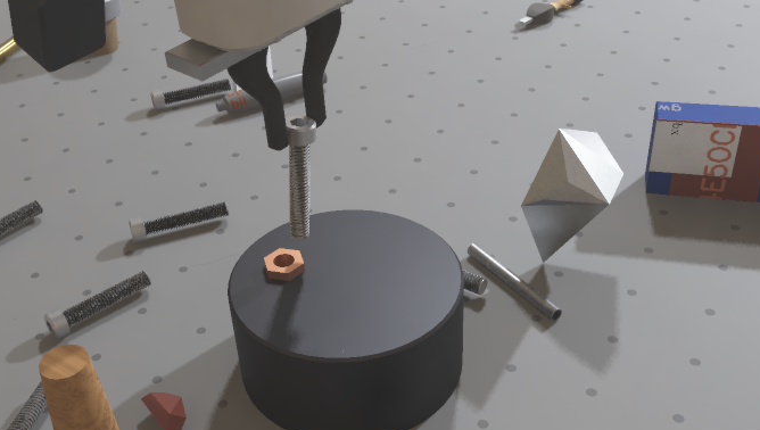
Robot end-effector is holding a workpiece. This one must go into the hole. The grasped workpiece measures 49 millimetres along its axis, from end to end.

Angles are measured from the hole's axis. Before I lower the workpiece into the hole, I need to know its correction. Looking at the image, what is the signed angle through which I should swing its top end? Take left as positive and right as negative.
5°

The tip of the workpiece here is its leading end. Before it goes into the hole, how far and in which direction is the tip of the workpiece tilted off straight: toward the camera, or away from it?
2° toward the camera

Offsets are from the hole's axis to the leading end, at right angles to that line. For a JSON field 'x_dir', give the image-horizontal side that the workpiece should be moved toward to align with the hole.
left

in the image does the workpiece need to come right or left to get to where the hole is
left

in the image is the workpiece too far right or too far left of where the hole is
too far right

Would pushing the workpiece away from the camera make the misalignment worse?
Yes

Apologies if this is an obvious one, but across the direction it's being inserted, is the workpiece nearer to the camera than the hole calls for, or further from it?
further
